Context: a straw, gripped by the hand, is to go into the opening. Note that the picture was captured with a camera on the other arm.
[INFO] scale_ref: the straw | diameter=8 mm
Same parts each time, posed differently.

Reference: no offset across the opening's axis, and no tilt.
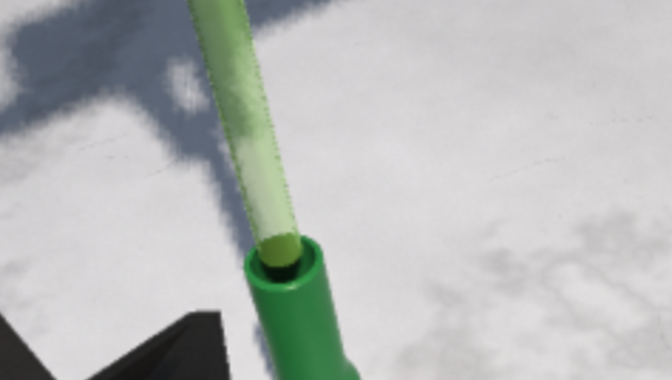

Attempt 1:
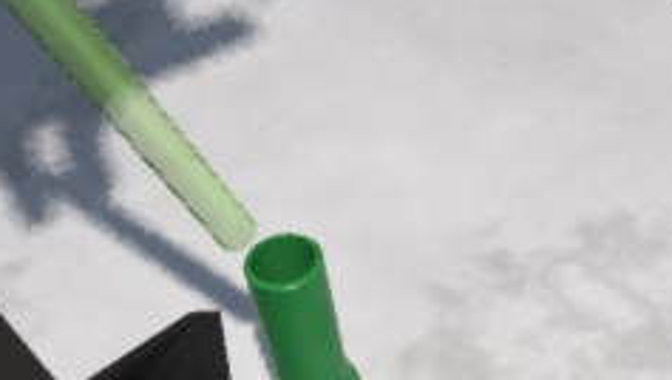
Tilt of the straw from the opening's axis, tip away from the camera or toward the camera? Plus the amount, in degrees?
6.2 degrees away
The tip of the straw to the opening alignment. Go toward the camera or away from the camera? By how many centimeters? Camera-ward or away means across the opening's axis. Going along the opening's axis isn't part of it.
0.6 cm toward
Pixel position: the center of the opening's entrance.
[282, 259]
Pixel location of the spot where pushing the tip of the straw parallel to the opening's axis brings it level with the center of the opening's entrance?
[241, 246]

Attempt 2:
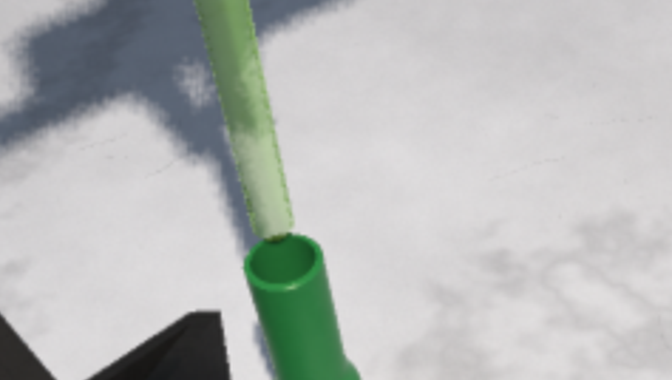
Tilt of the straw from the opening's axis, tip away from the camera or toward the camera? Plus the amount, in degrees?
3.1 degrees away
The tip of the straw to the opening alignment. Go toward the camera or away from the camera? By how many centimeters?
0.8 cm toward
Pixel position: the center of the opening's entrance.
[282, 259]
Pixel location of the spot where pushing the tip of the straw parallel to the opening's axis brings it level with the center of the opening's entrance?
[274, 230]

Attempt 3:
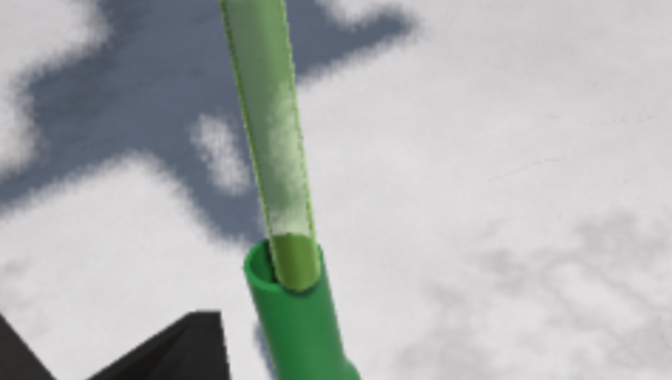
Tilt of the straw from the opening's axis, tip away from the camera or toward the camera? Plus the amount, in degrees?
13.5 degrees away
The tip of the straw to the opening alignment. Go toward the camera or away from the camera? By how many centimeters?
0.8 cm away
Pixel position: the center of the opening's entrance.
[282, 259]
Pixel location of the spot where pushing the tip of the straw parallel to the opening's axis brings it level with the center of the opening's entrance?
[301, 285]
